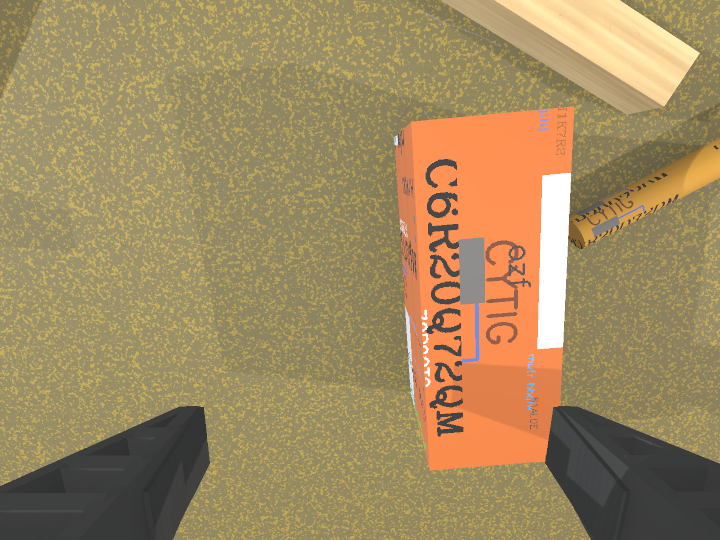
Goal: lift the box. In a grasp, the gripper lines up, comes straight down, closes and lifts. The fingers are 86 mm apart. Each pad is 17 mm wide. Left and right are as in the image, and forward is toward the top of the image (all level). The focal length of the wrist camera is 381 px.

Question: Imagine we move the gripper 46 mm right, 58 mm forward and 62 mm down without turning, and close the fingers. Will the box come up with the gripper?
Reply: Yes

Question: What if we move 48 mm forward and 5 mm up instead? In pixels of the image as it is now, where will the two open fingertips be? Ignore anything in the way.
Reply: [175, 253] and [587, 254]

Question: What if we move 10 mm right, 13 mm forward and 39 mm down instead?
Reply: [275, 326] and [526, 326]
